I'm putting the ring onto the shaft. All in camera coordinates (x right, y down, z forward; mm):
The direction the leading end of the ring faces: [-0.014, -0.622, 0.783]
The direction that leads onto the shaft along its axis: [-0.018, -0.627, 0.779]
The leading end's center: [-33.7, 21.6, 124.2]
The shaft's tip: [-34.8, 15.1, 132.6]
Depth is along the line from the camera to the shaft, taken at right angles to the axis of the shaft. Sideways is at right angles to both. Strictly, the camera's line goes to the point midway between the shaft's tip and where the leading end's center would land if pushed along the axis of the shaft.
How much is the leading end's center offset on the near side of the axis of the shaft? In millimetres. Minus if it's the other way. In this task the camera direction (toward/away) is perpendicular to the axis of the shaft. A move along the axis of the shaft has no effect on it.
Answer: 1
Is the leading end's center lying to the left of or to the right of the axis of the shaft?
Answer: Right
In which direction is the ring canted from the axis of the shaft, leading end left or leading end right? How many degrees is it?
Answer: Right, 0.3°
